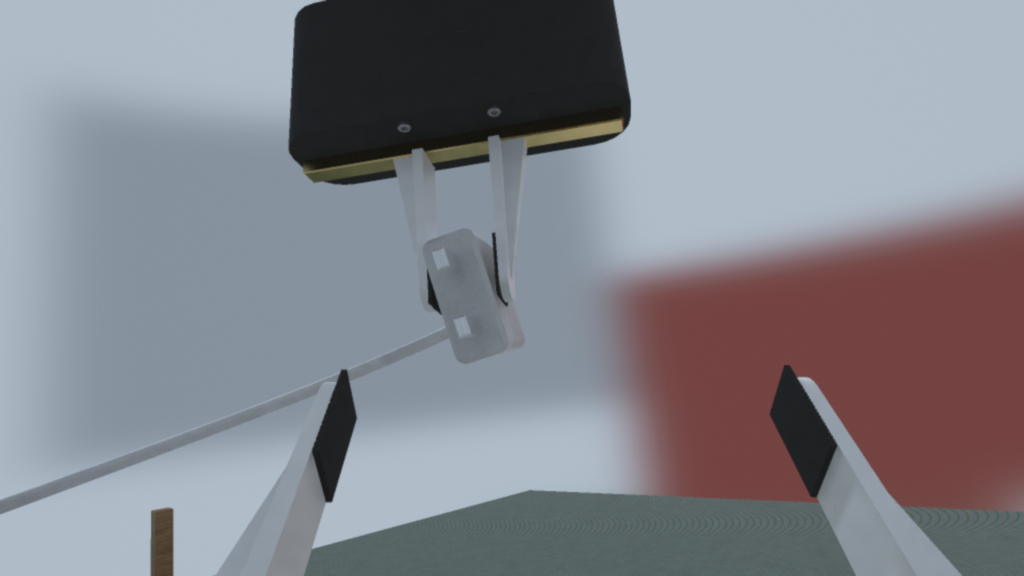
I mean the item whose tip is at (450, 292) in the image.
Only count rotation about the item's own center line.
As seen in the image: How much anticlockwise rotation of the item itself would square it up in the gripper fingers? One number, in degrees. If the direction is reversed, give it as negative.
-11.4
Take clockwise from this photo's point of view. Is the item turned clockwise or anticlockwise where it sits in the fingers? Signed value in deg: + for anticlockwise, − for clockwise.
11.4
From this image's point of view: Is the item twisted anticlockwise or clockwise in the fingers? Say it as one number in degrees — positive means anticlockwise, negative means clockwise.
11.4
